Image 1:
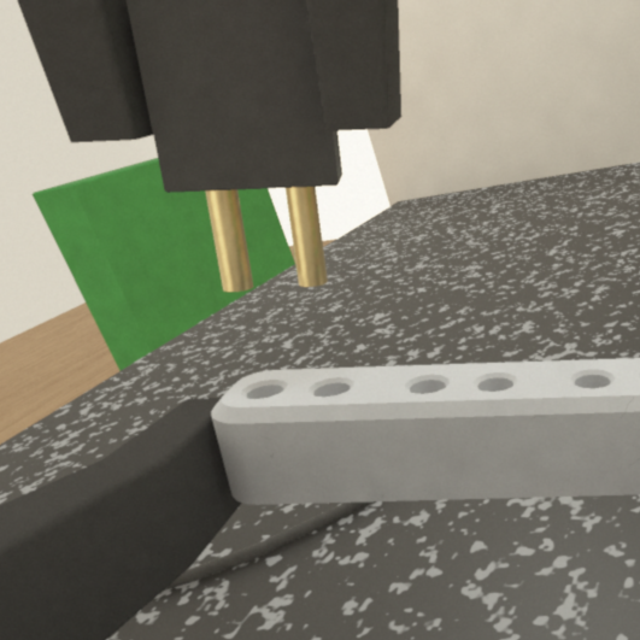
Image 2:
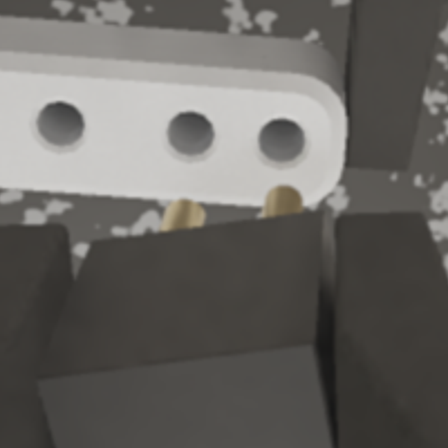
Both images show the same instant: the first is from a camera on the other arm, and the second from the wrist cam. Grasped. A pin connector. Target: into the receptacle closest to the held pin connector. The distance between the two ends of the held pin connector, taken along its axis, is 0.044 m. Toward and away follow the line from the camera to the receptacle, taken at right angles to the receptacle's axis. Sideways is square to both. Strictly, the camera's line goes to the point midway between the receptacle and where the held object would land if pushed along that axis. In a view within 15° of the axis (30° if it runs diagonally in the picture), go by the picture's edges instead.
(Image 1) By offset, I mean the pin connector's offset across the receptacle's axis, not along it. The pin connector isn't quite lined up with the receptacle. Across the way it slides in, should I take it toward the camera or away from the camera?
toward
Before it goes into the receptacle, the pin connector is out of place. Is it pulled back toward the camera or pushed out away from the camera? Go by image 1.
Pushed out
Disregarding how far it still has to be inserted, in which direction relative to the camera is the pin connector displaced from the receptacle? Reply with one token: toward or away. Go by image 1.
away
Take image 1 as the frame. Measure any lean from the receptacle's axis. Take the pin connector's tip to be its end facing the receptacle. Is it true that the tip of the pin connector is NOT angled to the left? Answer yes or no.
no
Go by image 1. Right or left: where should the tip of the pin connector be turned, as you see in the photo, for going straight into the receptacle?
right
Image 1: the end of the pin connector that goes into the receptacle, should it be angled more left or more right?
right
